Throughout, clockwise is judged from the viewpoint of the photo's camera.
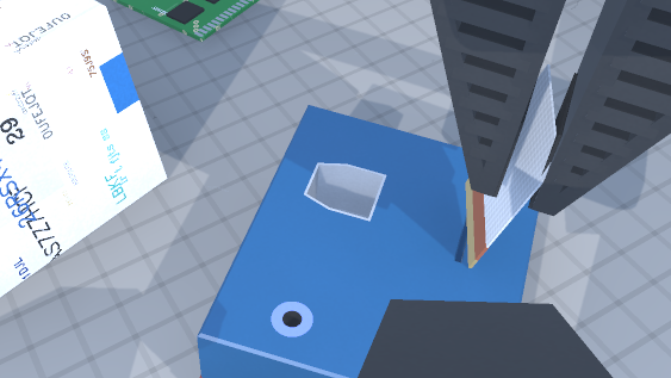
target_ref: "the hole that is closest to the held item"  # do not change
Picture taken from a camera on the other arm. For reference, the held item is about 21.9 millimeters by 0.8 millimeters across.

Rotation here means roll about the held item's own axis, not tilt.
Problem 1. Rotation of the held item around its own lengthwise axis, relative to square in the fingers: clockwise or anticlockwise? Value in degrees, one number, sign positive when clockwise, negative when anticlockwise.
-18
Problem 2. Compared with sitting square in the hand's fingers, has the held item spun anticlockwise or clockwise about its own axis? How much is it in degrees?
Anticlockwise, 18 deg
